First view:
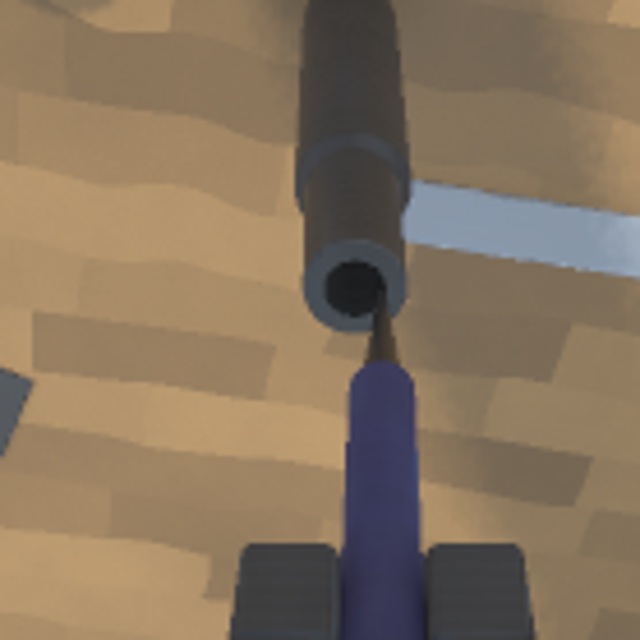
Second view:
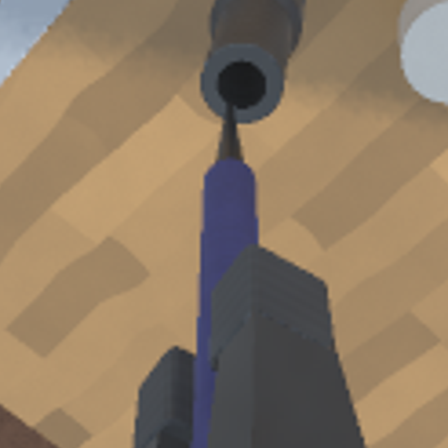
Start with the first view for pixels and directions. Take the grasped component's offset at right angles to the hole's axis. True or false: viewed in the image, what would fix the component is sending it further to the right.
False
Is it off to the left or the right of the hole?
right
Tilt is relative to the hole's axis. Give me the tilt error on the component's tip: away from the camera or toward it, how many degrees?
Away from the camera, 6°
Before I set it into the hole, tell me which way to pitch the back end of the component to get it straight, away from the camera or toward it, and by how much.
Away from the camera by 6°
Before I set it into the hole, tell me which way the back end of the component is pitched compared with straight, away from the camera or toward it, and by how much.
Toward the camera by 6°
